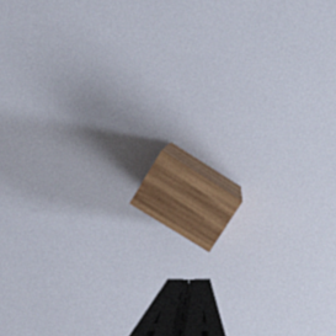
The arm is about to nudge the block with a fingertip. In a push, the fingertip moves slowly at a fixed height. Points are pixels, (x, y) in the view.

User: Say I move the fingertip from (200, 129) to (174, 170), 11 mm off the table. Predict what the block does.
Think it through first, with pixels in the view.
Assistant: In the view, it goes mostly down.
The center of mass is at (189, 194). Projected to the push's height, it's at (190, 190).
The push's line passes left of the center of mass.
Pushing down, left of the center of mass, turns it counterclockwise.
Answer: It slides, and turns counterclockwise by about 40° (seen from above).
